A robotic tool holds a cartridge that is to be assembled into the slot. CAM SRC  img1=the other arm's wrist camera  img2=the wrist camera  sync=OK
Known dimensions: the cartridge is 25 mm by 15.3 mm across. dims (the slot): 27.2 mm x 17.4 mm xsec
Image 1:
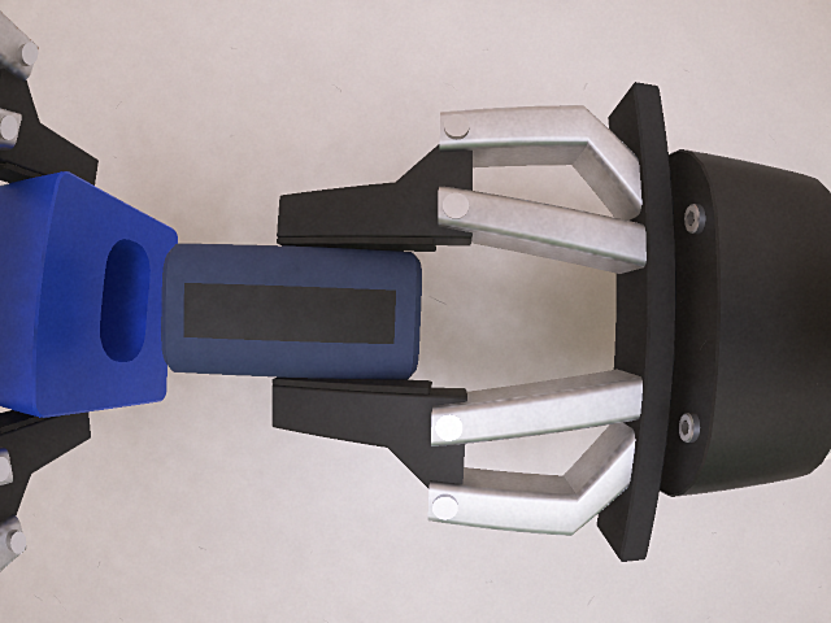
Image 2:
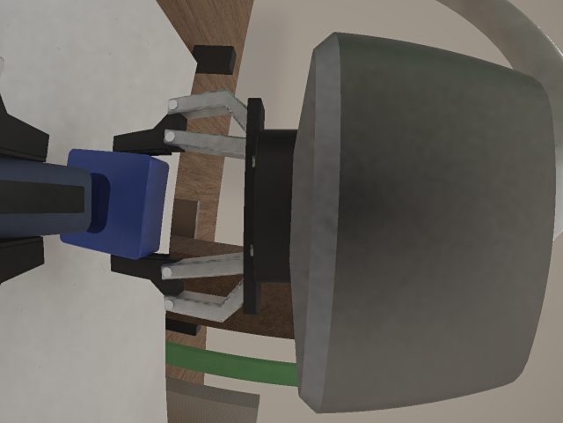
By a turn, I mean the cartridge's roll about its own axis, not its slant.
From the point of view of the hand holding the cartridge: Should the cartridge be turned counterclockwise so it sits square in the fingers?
no
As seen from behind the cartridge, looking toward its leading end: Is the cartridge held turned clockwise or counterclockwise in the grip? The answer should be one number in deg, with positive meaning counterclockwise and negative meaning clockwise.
3
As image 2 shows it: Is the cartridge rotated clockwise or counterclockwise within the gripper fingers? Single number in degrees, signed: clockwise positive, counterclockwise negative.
-3
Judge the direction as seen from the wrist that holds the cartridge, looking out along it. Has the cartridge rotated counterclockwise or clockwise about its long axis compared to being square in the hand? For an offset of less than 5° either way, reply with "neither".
neither
